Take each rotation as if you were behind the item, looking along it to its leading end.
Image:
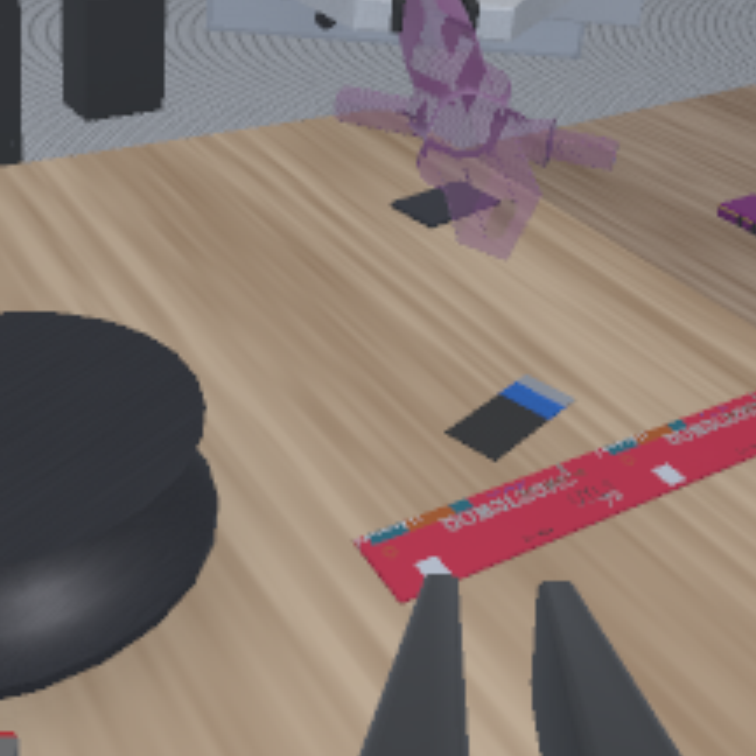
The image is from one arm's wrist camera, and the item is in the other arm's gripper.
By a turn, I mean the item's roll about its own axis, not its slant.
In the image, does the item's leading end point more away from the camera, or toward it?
toward
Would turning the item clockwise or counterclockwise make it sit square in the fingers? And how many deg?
clockwise, 19°
